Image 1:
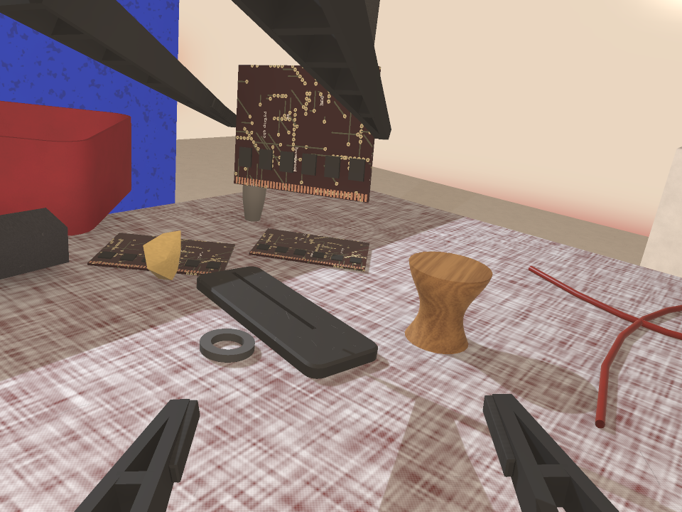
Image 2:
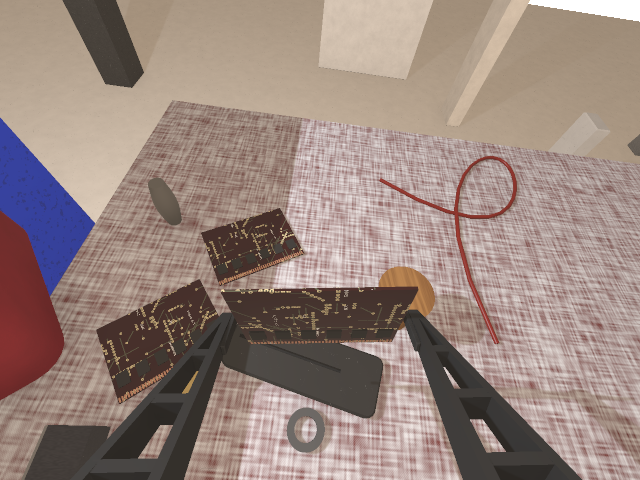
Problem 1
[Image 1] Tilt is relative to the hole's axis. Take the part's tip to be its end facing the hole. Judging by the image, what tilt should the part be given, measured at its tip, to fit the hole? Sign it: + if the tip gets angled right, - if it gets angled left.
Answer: -2°
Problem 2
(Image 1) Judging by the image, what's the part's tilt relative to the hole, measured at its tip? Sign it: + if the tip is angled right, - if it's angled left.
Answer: 2°
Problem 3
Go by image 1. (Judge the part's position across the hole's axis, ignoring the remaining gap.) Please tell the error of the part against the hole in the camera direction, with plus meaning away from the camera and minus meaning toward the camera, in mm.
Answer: -17.5 mm
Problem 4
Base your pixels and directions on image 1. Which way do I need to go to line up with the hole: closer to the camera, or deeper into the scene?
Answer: Deeper into the scene.
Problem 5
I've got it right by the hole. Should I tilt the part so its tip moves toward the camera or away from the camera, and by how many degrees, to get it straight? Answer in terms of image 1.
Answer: Tip away from the camera, 8°
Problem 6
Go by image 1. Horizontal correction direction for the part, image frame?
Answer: left
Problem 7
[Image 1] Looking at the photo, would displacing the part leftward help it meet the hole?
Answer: Yes
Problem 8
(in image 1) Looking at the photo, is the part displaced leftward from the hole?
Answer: No
